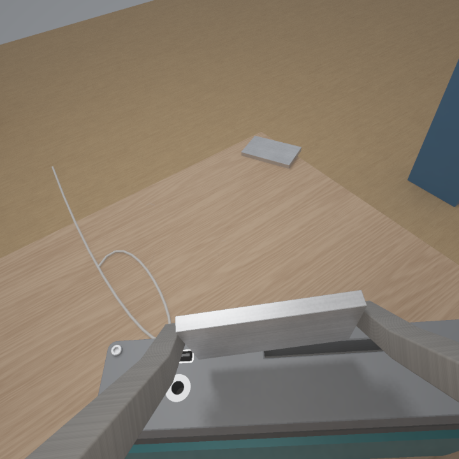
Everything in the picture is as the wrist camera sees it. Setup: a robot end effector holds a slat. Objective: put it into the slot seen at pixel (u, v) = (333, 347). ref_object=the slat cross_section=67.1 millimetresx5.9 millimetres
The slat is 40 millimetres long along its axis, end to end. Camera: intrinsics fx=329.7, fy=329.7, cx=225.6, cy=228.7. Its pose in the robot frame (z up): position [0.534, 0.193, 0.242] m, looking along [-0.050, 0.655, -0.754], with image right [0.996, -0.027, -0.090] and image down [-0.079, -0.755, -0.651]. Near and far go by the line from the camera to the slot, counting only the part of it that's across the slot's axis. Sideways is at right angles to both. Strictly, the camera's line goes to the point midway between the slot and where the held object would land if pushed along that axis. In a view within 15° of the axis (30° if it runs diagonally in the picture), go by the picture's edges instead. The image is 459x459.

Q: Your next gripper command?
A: Tilt the slat's tail end 7° to the far side, pivoting on its lower end. Twist it 3° clockwise, as seen from its tail end. Move the slat 27 mm right and 14 mm to the far side. Then slide it straight in.
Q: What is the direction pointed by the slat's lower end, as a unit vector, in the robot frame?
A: [0.06, 0.10, -0.99]
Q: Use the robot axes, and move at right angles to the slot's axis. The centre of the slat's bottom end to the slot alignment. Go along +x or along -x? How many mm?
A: +x, 31 mm
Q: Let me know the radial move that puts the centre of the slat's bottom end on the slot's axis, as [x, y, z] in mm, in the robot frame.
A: [30.5, 2.4, 0.0]
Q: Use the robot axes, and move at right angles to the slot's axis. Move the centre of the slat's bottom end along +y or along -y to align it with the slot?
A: +y
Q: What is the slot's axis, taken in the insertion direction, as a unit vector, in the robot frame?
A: [0.00, 0.00, -1.00]
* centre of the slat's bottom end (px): (271, 343)
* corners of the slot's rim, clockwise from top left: (263, 345), (401, 336), (406, 349), (264, 357)
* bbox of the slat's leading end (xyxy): [198, 326, 348, 359]
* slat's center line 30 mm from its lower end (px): (269, 320)
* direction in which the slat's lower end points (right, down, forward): [0.14, 0.57, 0.81]
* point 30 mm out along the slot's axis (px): (344, 320)
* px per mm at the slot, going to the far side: 2.0
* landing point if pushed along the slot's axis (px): (271, 355)
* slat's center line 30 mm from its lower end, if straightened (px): (272, 312)
